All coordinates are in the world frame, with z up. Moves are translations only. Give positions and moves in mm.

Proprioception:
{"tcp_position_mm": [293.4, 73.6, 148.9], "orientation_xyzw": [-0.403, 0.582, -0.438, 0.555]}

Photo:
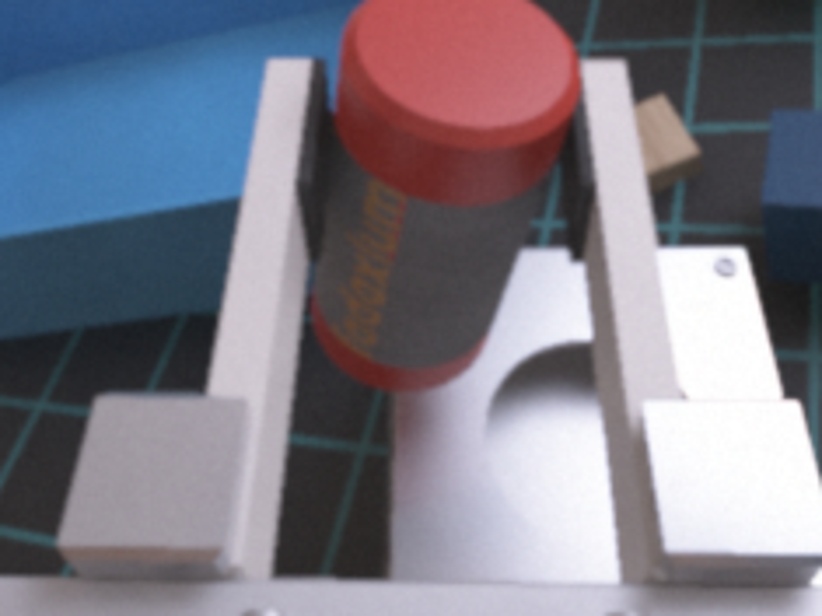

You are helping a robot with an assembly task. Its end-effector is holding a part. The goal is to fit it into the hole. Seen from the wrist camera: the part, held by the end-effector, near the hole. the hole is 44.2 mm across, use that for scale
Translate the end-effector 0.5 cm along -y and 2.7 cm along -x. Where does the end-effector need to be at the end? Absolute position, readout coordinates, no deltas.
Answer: [266.4, 68.6, 148.9]
